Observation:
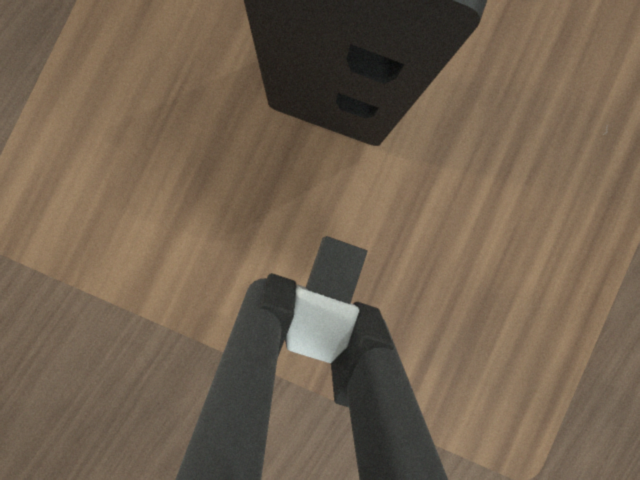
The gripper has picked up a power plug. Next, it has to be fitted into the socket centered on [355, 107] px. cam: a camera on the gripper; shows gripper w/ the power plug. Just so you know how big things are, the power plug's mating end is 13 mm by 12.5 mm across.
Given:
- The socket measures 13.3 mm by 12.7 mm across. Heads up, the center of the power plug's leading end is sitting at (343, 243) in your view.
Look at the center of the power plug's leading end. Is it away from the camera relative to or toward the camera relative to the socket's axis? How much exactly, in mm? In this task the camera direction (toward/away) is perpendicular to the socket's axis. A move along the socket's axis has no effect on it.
Toward, 3 mm
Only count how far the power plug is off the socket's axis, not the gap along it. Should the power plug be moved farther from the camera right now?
Yes
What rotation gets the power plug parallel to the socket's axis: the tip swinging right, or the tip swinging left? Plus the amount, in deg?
Right, 0.3°
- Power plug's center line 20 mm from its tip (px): (322, 305)
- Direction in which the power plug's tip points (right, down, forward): [0.32, -0.94, 0.08]
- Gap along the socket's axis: 42 mm
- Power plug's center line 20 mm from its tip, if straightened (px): (321, 305)
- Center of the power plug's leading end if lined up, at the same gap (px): (312, 233)
